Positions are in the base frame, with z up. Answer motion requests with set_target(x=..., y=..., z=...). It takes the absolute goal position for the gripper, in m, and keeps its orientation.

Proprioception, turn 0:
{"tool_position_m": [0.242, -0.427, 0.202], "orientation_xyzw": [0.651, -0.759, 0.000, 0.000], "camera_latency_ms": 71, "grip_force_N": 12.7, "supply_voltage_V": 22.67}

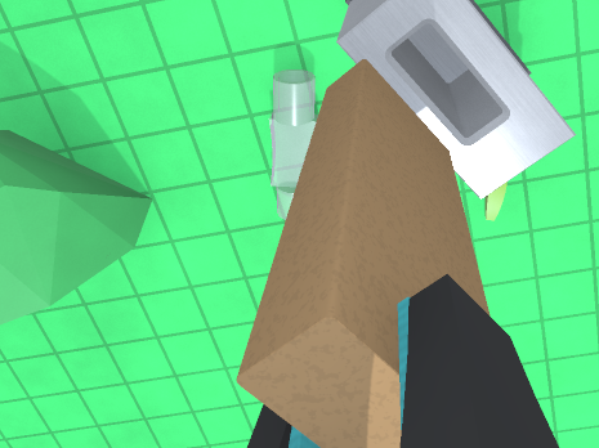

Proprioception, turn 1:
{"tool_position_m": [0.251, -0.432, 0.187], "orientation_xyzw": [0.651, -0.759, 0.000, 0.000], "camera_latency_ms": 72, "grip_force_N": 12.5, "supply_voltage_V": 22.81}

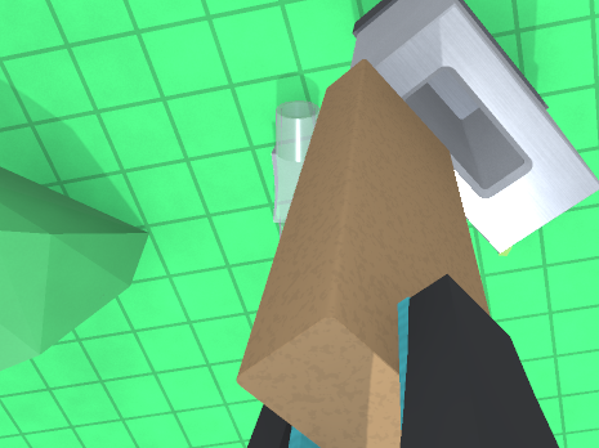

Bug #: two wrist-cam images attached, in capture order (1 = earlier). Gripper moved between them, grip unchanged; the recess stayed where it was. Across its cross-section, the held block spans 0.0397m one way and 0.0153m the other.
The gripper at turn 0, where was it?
[0.242, -0.427, 0.202]

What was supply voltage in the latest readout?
22.81 V

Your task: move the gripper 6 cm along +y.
set_target(x=0.251, y=-0.372, z=0.187)
